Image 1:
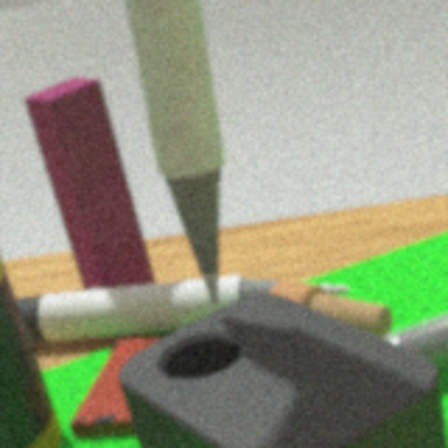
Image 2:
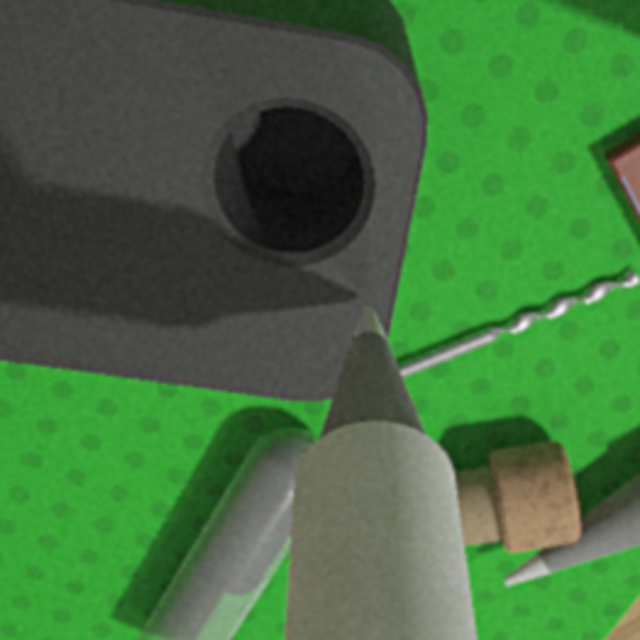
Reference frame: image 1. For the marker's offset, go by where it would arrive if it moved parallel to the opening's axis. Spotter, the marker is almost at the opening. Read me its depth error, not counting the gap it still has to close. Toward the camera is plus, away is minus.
-18.7 mm
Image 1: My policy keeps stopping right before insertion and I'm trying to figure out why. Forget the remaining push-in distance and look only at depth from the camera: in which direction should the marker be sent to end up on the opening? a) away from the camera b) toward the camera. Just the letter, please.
b
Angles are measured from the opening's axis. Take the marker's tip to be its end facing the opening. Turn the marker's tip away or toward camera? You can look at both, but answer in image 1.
away
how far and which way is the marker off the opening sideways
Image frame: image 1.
7.0 mm right
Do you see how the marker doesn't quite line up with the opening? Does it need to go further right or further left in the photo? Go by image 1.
It needs to go further left.
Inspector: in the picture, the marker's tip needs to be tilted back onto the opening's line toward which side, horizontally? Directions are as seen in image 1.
Right
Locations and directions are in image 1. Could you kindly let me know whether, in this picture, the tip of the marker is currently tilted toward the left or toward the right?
The tip is tilted toward the left.
